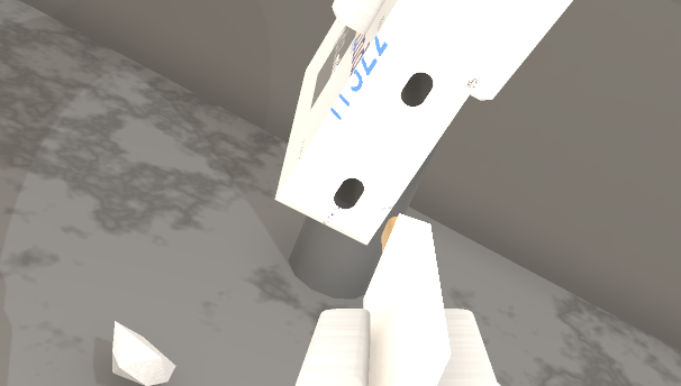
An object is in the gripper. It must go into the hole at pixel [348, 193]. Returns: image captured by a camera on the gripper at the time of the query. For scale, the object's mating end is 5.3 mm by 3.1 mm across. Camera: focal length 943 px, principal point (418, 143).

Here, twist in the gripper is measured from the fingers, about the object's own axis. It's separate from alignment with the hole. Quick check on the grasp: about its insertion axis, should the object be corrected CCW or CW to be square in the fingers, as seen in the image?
CCW
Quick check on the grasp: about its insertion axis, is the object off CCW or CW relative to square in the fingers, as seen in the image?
CW
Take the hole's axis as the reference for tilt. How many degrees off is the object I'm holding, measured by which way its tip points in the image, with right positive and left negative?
-2°
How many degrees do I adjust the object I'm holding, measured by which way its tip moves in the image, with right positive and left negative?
2°
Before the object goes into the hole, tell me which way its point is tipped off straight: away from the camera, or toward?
Away
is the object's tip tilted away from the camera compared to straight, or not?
yes
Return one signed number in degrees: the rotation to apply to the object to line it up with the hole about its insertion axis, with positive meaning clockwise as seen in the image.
9
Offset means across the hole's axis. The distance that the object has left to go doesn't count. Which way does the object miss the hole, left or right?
right
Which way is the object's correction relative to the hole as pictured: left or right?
Left
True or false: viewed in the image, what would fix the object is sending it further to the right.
False
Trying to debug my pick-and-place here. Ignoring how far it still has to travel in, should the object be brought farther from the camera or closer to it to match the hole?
Closer
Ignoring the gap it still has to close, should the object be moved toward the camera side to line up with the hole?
Yes
